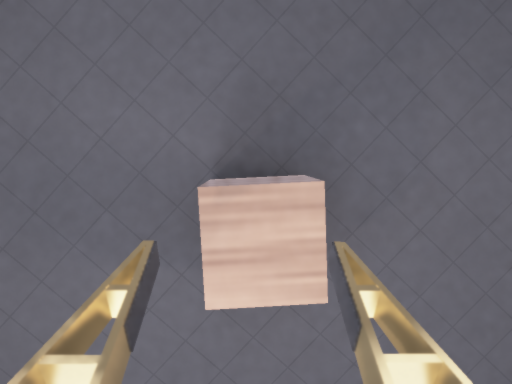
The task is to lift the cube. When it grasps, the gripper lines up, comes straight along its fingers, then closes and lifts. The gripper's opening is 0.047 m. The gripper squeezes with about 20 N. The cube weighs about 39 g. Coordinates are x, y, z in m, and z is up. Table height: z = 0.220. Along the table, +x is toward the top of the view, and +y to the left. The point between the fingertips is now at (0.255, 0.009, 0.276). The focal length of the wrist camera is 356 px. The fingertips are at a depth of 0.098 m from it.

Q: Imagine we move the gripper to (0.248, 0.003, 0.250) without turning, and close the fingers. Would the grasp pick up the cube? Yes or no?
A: Yes

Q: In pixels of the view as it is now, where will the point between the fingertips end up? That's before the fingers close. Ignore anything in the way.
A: (263, 250)

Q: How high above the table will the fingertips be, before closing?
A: 0.030 m
